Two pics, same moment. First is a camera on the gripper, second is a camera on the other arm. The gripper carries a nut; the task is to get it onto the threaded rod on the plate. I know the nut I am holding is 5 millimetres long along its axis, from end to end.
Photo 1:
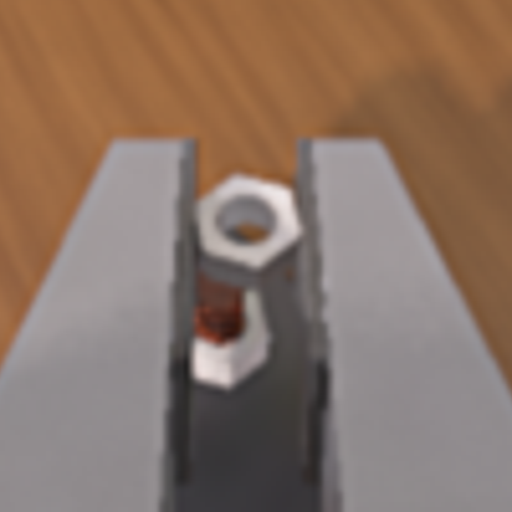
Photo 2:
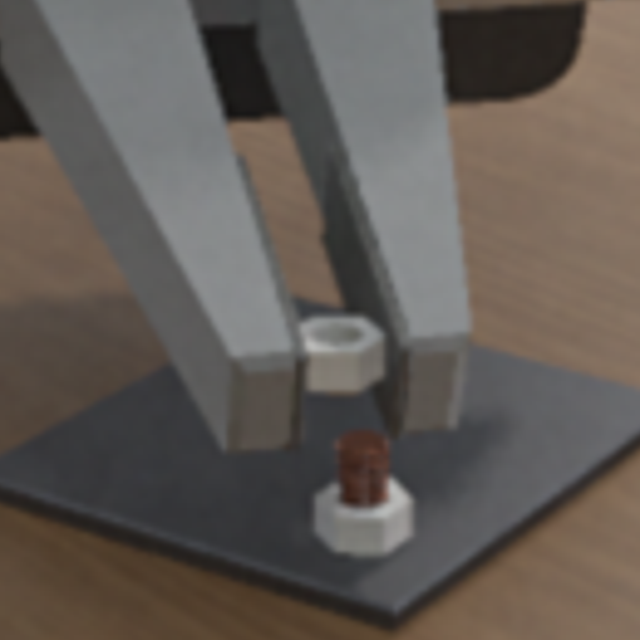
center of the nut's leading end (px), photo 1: (246, 248)
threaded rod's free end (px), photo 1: (219, 286)
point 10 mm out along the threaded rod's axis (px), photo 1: (218, 233)
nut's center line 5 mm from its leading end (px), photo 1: (247, 220)
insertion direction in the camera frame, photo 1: [0.00, 0.64, 0.77]
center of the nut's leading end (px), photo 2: (336, 375)
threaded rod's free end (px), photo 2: (363, 440)
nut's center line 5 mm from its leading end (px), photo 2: (335, 335)
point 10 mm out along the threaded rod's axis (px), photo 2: (362, 361)
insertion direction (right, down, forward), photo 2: [-0.03, 0.89, 0.45]
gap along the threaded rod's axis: 8.3 mm
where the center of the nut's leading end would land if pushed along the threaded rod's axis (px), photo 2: (337, 440)
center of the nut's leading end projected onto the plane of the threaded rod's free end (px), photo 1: (246, 292)
